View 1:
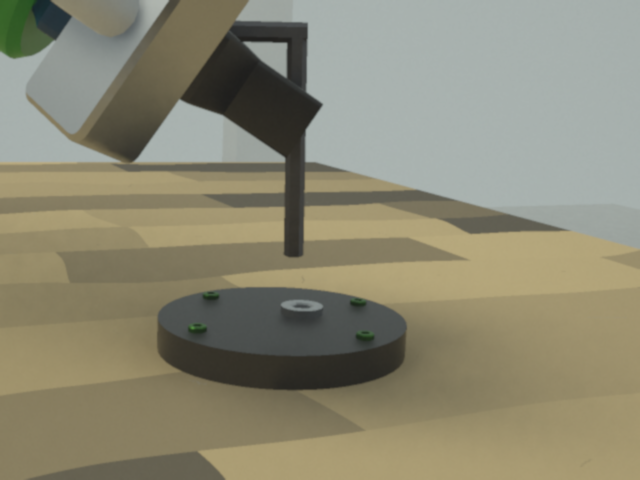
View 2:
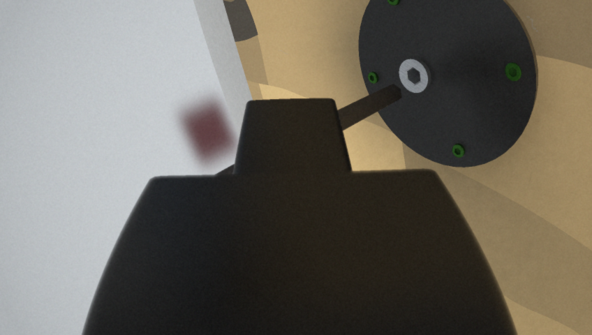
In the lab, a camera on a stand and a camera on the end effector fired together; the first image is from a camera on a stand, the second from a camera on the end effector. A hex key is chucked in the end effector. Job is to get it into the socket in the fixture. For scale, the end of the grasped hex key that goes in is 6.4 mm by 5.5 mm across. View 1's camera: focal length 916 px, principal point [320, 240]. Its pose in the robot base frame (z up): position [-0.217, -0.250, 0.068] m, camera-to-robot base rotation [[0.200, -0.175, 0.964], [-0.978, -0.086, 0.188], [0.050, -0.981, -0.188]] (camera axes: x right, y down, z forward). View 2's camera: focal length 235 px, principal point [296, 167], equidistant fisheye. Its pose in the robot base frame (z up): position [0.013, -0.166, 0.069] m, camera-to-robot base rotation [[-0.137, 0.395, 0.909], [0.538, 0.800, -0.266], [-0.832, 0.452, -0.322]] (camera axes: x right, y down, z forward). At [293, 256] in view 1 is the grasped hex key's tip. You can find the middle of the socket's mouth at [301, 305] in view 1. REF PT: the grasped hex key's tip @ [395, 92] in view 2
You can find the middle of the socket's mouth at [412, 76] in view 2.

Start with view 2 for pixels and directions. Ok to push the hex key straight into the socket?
Not yet. Shift the hex key 2.9 mm toward the top of the picture and 1.9 mm further from the camera. Then guide it straight in.
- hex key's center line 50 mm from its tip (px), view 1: [296, 98]
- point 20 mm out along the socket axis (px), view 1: [304, 245]
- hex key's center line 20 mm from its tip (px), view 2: [355, 112]
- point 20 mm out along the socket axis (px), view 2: [381, 88]
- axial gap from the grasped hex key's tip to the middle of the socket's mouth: 16.2 mm
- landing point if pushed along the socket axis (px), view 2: [419, 81]
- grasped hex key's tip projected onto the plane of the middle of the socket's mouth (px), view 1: [291, 304]
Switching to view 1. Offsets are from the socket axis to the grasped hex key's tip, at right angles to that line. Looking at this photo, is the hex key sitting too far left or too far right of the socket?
It's sitting too far left.
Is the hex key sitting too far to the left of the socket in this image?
Yes
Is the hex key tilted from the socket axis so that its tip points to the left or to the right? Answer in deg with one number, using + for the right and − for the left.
2
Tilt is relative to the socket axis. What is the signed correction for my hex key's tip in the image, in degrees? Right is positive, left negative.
-2°
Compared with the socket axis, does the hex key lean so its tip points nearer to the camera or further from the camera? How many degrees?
nearer, 1 deg
